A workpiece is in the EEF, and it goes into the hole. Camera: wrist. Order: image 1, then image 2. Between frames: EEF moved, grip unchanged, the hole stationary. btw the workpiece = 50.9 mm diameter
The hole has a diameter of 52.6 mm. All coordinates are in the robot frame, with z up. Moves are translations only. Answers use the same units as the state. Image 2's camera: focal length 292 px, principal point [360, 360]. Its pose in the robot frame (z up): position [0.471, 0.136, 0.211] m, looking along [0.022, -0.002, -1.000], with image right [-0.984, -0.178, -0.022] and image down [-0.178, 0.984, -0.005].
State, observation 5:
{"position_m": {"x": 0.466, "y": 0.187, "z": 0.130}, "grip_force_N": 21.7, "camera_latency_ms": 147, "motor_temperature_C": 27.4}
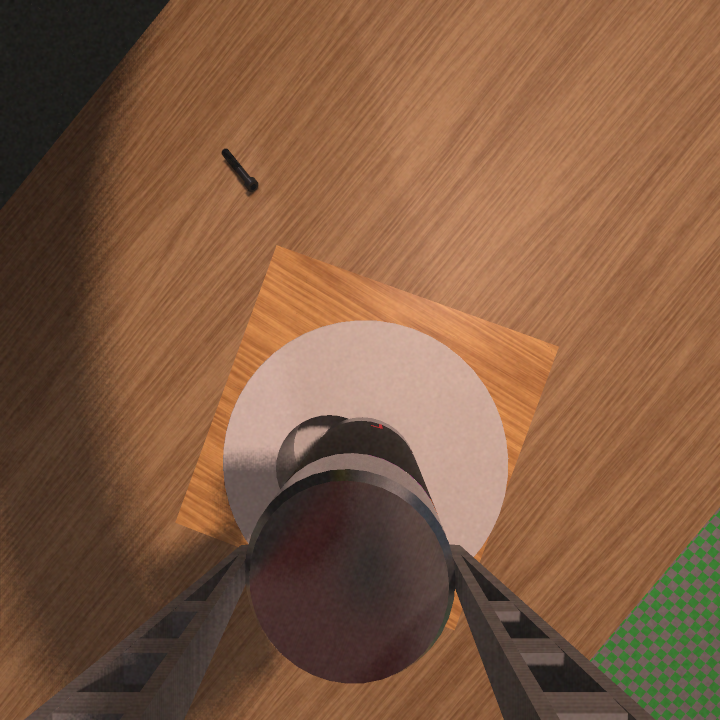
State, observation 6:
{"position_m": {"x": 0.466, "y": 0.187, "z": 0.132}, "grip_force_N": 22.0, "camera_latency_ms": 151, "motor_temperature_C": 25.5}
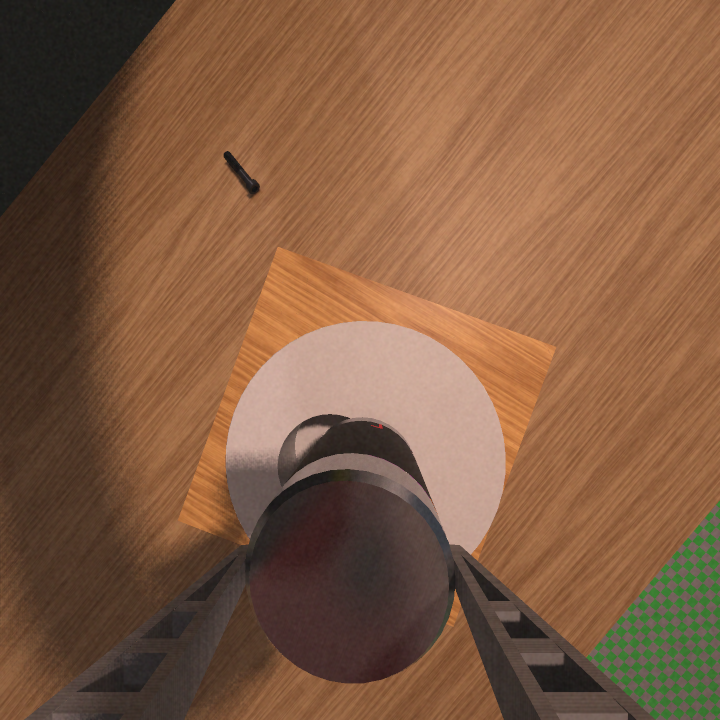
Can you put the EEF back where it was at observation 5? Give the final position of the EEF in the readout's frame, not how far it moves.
{"x": 0.466, "y": 0.187, "z": 0.130}
